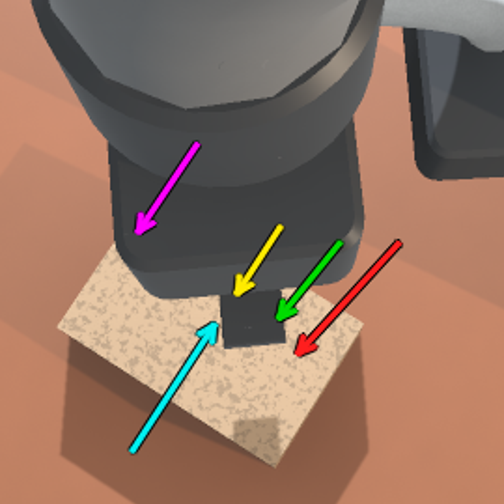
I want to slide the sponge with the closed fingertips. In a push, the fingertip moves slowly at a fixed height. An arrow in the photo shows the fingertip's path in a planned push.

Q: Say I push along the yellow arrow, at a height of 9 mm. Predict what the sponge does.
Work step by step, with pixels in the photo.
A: The push goes from [280, 227] to [237, 292].
In the photo, it goes mostly down.
The center of mass is at [212, 329].
The push's line passes through the center of mass.
Pushing down, through the center of mass, slides it with almost no turn.
Answer: It slides along with almost no turn.
